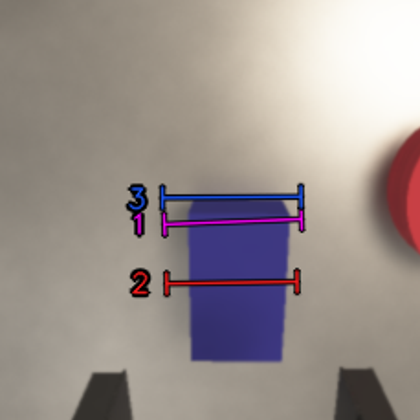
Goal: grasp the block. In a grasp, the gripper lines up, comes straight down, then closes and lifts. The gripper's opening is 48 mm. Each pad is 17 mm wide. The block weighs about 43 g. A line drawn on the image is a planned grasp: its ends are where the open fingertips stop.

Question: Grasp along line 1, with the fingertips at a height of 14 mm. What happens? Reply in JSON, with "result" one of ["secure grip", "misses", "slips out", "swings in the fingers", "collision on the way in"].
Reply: {"result": "secure grip"}
